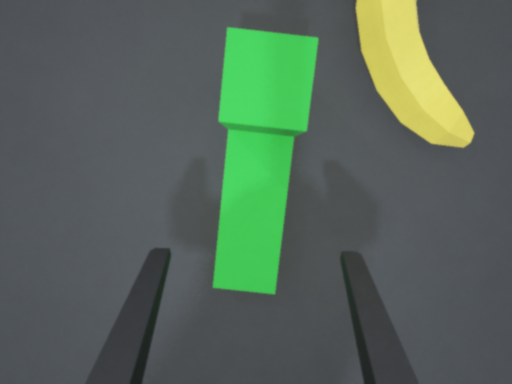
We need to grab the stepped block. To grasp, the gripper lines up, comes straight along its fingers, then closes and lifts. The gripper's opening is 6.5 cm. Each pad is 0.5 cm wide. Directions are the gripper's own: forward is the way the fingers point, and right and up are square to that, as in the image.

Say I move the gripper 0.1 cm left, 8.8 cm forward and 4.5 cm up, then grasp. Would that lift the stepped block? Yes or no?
Yes

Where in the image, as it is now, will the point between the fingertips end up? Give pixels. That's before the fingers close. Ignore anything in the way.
(256, 51)
